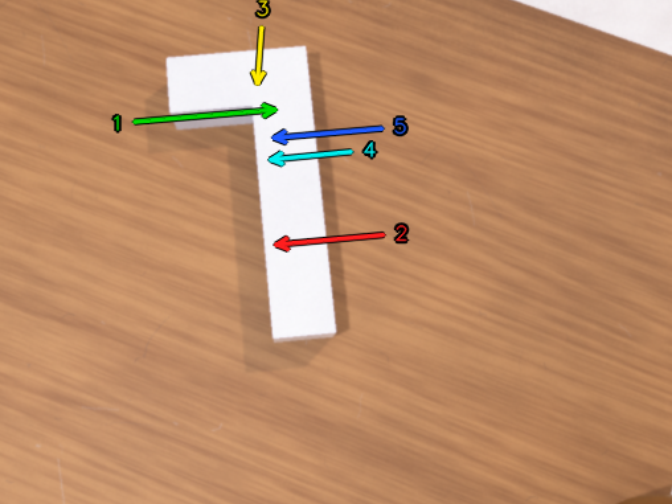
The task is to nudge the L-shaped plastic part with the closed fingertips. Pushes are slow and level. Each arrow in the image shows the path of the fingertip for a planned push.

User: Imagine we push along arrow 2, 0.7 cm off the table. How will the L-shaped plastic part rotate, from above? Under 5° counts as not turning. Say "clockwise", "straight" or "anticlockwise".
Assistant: clockwise
